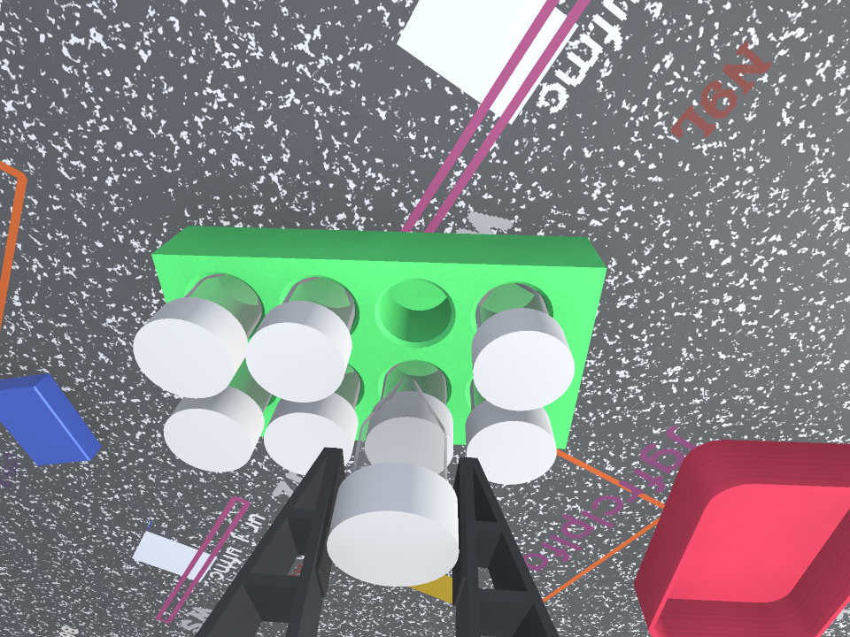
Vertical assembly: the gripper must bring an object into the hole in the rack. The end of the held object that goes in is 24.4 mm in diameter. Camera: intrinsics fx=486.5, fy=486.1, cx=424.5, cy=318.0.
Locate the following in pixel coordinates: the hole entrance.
[414, 314]
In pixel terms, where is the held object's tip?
[407, 385]
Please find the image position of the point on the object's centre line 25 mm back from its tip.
[402, 446]
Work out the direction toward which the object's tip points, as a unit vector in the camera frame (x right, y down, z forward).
[0.03, -0.55, 0.83]
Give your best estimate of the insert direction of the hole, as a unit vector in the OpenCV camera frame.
[0.04, -0.52, 0.85]
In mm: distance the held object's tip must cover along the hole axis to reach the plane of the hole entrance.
24.6 mm
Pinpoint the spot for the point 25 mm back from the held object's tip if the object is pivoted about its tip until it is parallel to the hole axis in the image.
[401, 443]
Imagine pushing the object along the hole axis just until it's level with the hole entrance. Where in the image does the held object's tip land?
[412, 341]
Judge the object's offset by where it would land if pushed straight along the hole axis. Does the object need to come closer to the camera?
Yes.
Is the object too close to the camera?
No.
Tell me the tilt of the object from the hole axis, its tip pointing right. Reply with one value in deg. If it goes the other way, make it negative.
-1
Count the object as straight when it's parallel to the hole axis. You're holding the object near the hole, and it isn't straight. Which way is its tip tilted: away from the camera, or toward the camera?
toward
